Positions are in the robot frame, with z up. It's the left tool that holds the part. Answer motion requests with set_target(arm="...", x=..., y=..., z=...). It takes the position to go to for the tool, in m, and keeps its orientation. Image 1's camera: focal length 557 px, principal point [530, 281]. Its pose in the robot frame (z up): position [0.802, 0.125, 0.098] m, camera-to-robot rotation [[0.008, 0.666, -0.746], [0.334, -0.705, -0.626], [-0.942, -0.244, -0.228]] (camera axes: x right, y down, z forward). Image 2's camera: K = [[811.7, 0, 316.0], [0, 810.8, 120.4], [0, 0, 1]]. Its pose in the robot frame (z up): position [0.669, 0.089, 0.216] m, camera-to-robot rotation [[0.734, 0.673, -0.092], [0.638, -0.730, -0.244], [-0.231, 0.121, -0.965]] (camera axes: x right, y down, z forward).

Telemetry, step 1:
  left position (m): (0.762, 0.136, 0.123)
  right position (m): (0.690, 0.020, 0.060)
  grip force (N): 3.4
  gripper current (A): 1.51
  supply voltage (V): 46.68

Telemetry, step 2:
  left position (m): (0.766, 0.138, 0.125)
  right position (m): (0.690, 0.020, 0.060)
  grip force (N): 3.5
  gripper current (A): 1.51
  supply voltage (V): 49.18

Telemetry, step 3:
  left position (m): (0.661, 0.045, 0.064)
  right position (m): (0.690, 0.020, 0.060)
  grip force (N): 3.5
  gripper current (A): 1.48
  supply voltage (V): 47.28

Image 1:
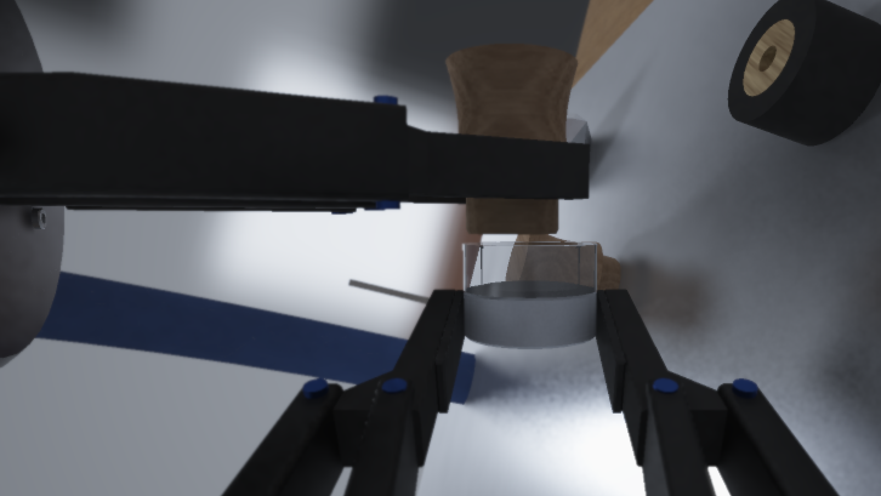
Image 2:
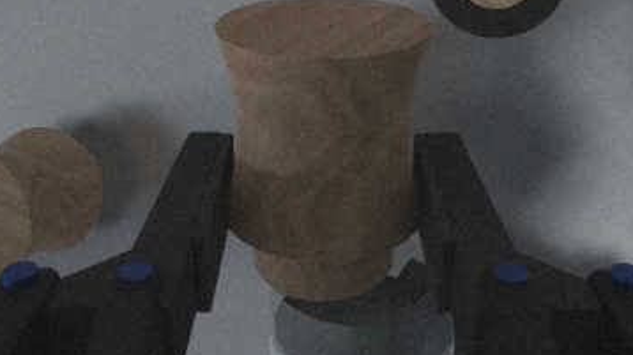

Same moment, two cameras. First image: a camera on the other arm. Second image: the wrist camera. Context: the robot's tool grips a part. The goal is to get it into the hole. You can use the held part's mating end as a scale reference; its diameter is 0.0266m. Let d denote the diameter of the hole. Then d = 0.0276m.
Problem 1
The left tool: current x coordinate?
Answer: 0.661
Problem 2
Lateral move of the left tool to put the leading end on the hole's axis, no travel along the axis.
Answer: set_target(arm="left", x=0.666, y=0.050, z=0.060)
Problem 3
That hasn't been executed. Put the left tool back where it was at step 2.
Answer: set_target(arm="left", x=0.766, y=0.138, z=0.125)
